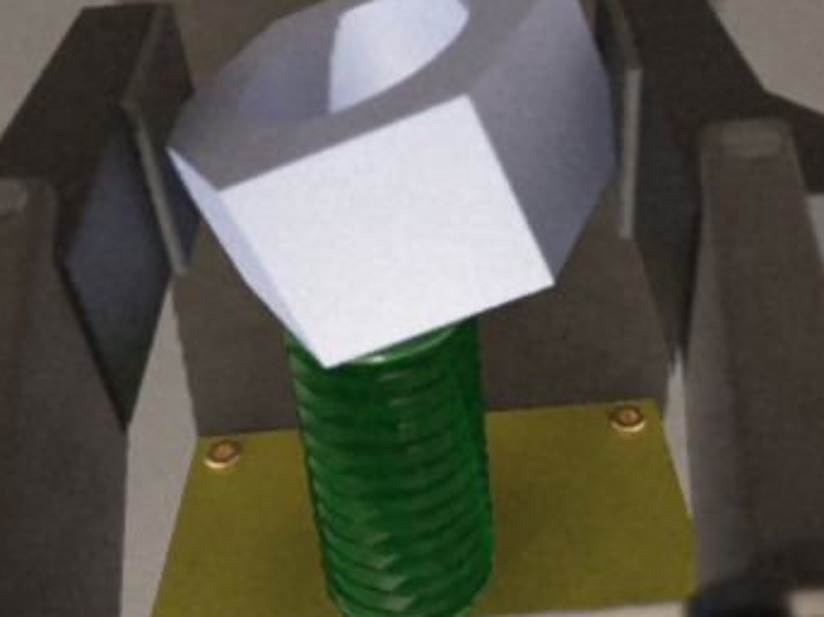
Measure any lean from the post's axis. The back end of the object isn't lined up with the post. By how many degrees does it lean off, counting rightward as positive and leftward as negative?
-19°
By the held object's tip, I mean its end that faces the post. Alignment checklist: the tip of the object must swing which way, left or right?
left
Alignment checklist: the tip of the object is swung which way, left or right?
right
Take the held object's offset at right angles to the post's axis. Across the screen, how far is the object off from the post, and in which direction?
7.5 mm to the right
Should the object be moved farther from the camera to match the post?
Yes
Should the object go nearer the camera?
No
